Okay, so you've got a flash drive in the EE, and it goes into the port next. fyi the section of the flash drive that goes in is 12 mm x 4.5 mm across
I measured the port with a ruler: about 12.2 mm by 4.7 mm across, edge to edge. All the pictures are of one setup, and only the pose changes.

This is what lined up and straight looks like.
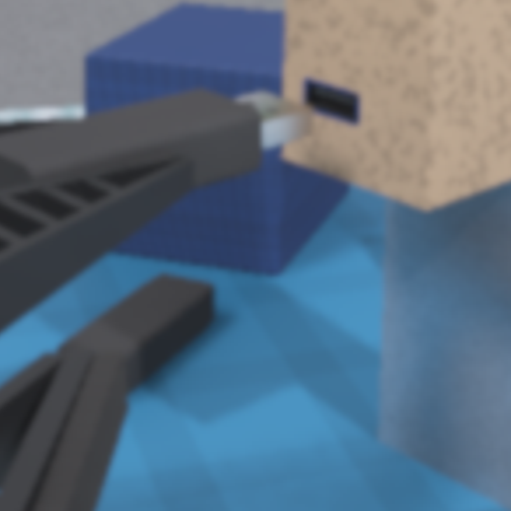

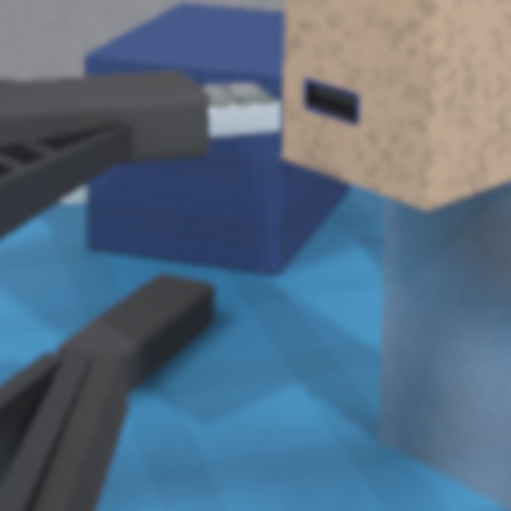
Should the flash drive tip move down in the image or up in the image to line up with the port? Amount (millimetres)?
Down, 1.8 mm
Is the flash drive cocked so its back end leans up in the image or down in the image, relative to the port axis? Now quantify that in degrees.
Up, 9.3 deg
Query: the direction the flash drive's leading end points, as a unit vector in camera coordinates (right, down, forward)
[0.90, -0.01, 0.44]

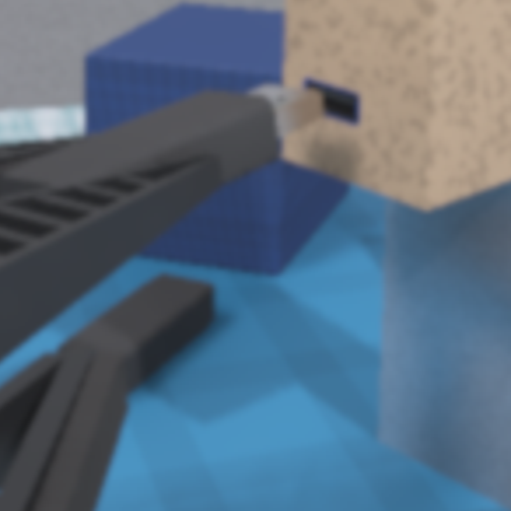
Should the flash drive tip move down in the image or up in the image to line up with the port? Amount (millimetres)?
Down, 1.5 mm
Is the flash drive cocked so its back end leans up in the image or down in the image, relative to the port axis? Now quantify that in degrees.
Down, 6.5 deg
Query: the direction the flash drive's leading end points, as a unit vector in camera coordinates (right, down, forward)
[0.63, -0.19, 0.76]

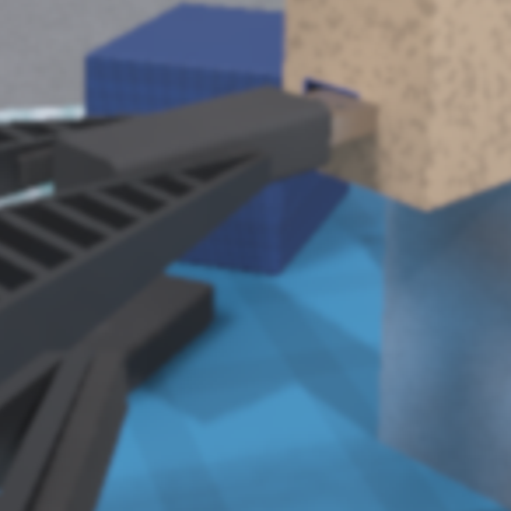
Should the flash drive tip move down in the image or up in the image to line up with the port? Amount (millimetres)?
Up, 2.2 mm
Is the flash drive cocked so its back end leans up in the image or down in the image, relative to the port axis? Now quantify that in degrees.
0.0 deg
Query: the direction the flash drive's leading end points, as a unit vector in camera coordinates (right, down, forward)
[0.69, -0.09, 0.71]

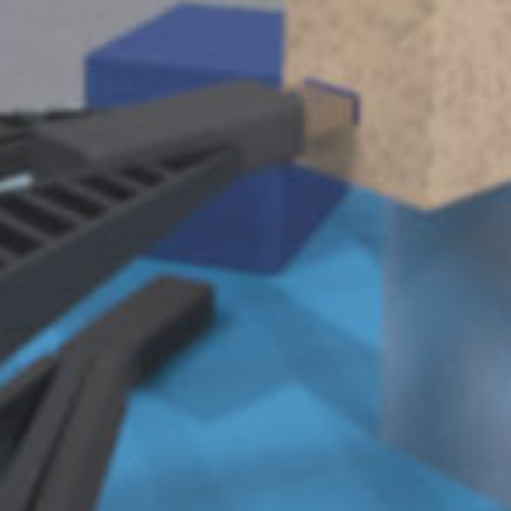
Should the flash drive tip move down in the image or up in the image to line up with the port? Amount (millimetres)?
Up, 0.1 mm
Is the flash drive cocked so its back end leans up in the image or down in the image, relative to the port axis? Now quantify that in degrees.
0.0 deg
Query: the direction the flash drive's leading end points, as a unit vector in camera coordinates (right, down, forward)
[0.70, -0.10, 0.71]

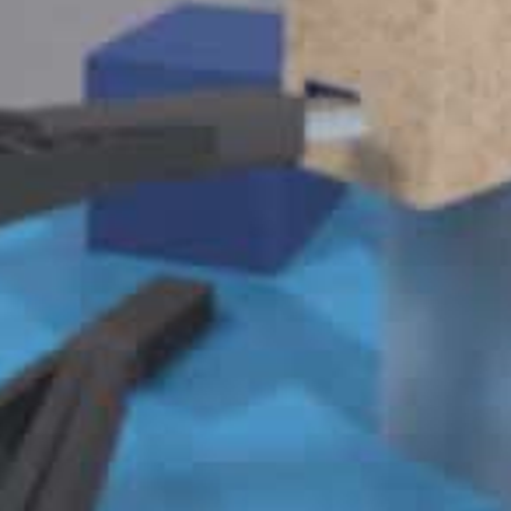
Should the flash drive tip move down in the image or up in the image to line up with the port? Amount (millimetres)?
Up, 2.8 mm
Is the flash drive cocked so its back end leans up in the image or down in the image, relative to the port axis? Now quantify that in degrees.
Up, 7.5 deg
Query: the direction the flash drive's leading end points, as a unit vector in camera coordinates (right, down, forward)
[0.84, -0.02, 0.55]

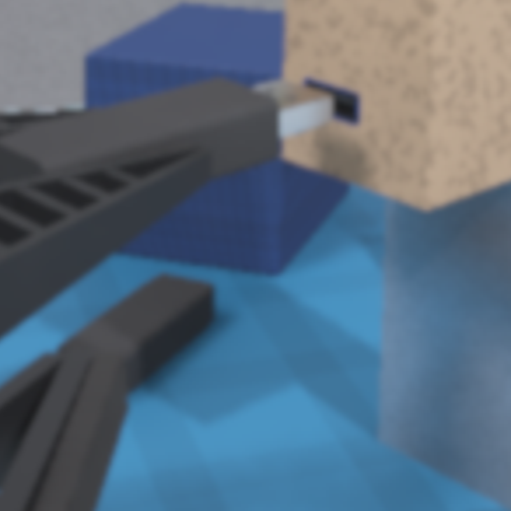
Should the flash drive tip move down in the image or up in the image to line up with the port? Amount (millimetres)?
Down, 1.2 mm
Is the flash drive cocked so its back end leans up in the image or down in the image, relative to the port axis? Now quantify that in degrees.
Down, 1.2 deg
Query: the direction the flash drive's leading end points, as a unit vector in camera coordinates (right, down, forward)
[0.72, -0.13, 0.68]

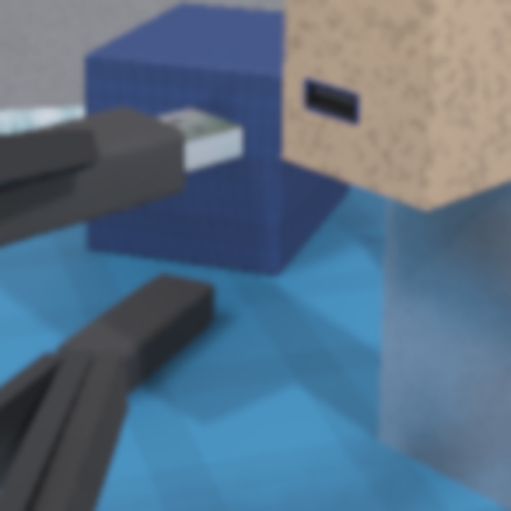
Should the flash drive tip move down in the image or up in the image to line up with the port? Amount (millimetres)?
0.0 mm
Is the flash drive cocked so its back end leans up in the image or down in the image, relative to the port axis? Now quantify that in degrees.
Down, 0.1 deg
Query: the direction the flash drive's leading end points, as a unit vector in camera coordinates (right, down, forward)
[0.69, -0.09, 0.72]
